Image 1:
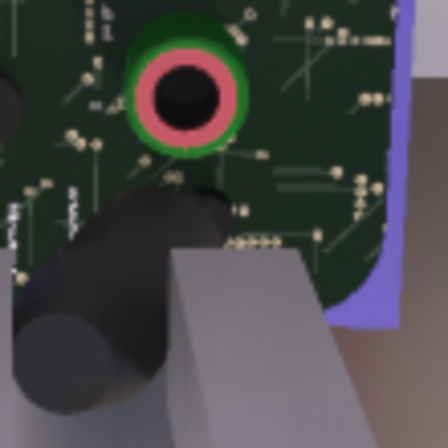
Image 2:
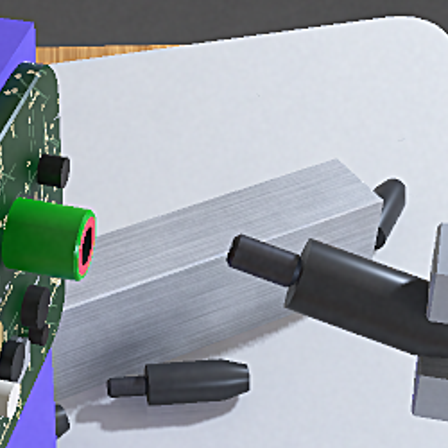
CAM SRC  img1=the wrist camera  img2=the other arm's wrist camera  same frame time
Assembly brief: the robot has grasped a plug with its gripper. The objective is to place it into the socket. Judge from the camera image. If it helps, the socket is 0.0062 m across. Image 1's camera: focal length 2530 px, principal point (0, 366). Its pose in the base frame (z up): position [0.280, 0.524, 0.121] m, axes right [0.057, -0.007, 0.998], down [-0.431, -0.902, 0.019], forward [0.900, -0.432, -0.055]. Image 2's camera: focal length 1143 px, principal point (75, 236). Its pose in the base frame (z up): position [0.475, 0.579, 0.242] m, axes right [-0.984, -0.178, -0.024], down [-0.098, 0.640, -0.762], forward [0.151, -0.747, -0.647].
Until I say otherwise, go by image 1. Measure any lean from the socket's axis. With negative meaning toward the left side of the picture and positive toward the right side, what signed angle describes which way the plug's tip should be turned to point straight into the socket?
-14°
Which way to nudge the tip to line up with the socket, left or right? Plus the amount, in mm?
0.2 mm right
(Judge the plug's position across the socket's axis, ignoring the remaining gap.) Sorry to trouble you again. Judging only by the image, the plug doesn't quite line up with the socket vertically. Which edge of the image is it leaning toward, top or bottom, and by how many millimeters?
Bottom, 5.5 mm
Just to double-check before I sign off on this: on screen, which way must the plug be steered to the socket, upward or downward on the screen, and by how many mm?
Upward, 5.5 mm
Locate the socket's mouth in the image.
(186, 98)
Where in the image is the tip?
(185, 219)
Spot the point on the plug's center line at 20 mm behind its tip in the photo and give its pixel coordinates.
(127, 287)
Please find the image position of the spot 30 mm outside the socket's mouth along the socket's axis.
(190, 181)
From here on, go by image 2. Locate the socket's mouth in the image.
(86, 246)
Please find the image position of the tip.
(230, 248)
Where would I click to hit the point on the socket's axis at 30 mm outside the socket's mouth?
(278, 280)
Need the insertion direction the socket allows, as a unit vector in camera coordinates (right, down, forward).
[-0.96, -0.17, 0.24]
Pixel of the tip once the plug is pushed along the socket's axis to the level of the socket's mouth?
(96, 225)
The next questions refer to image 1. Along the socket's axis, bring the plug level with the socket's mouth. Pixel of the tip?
(182, 157)
